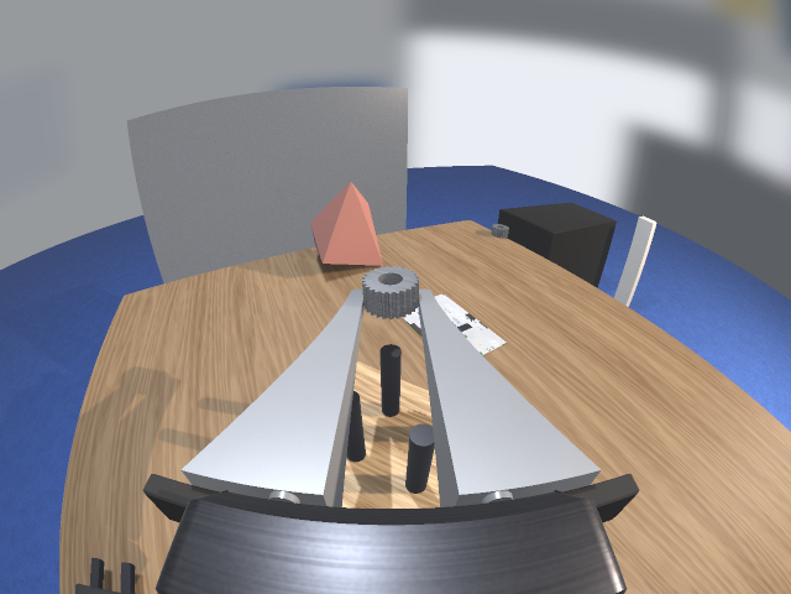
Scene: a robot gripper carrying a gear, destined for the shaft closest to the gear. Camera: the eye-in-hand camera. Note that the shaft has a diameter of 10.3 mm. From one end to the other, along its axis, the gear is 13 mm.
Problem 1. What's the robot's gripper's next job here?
Shift the gear 8 mm nearer to the camera. Then guide it straight on.
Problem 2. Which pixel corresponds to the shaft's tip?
(390,351)
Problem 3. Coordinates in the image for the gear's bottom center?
(391,303)
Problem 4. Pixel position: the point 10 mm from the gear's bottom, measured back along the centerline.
(390,284)
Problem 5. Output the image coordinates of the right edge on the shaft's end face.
(401,351)
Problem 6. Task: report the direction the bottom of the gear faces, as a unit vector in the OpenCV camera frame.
[0.02, 0.85, 0.52]
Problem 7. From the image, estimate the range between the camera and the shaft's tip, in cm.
15.5 cm
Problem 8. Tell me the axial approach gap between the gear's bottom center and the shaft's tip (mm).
22 mm
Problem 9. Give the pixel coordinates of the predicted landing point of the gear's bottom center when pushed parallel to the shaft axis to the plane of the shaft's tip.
(391,340)
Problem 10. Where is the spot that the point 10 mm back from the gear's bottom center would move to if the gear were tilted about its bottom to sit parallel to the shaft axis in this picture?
(391,284)
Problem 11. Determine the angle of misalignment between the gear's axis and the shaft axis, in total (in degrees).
1.2°
